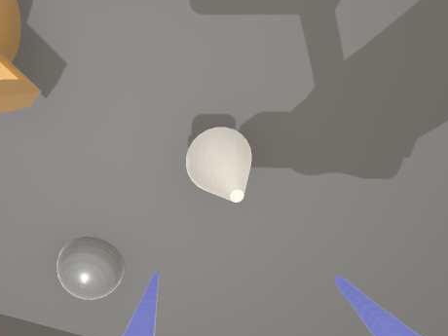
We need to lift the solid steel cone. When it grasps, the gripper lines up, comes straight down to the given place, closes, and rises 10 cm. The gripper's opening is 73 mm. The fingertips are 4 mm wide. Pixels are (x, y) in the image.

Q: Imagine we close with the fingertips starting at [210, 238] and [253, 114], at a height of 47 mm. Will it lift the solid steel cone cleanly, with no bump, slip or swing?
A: Yes
